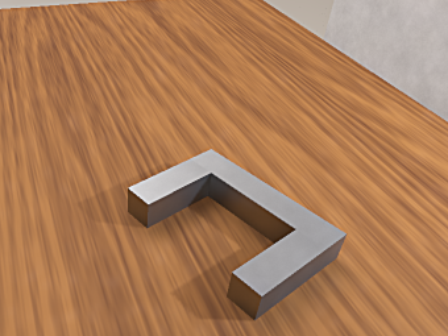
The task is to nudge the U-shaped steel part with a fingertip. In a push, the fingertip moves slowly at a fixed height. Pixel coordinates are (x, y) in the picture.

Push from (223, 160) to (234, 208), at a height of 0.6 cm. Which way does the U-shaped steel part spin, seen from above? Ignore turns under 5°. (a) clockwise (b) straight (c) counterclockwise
c
